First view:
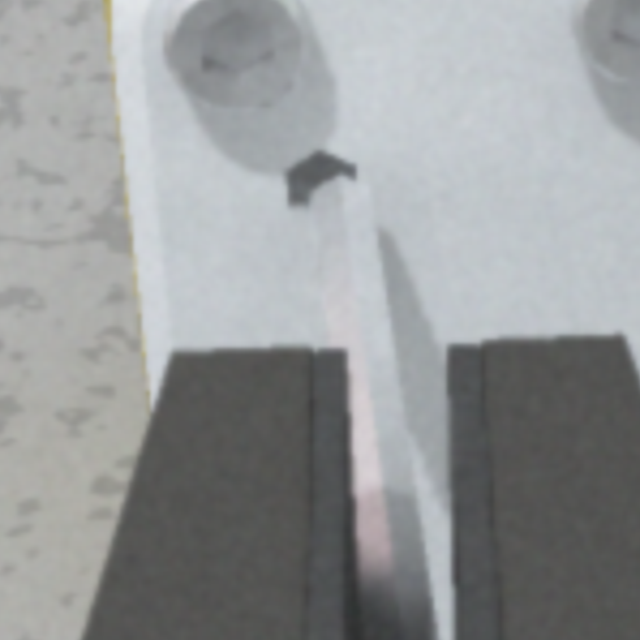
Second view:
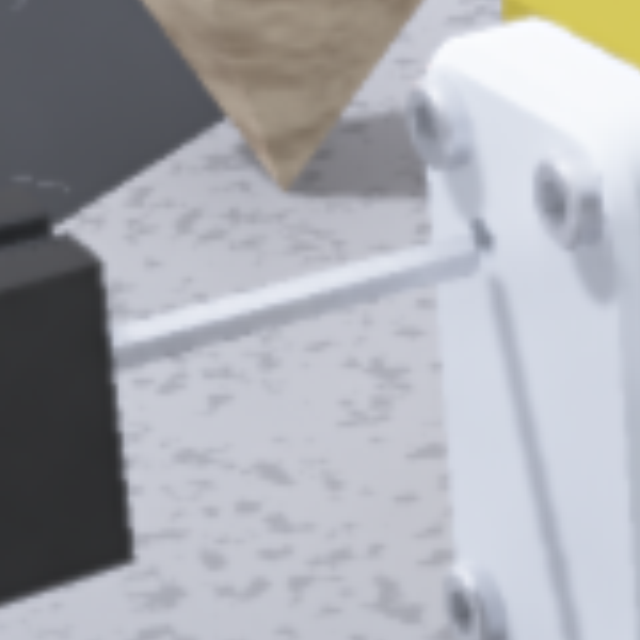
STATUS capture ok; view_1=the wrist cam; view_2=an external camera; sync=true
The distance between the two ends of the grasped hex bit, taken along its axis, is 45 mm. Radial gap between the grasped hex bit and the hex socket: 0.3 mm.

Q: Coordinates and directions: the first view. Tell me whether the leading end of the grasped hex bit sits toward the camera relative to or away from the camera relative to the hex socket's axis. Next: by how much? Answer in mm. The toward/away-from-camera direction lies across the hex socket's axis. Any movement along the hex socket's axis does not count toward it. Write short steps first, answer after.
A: The first view: tip at (341, 203), hex socket at (322, 186)
The second view: tip at (471, 253), hex socket at (482, 241)
Let g be the gap along the axis, d the offset away from the first view's camera, and s the offset to the right in the first view
s ≈ 0.8 mm
In the first view it looks 0.8 mm out along the axis: 0.46 g + 0.89 d - 0.01 s = 0.8
In the second view it looks 0.9 mm out along the axis: 0.91 g + 0.15 d - 0.39 s = 0.9
Solving: g = 1.3 mm, d = 0.2 mm
=> Away, 0.2 mm
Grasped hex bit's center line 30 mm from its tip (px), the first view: (393, 591)
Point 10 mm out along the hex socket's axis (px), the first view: (335, 295)
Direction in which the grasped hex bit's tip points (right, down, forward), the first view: [-0.06, -0.63, 0.77]
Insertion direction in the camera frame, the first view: [-0.06, -0.63, 0.77]
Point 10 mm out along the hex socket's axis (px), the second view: (349, 277)
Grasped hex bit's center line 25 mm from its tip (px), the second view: (130, 345)
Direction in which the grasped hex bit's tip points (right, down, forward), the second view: [0.84, -0.20, 0.51]
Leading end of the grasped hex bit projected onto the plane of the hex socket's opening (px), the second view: (487, 248)
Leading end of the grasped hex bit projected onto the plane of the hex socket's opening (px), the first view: (339, 190)
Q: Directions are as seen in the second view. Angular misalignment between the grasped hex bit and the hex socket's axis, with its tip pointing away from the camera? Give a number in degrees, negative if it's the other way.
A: 0
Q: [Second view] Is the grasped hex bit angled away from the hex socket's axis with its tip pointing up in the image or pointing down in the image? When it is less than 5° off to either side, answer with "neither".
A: neither
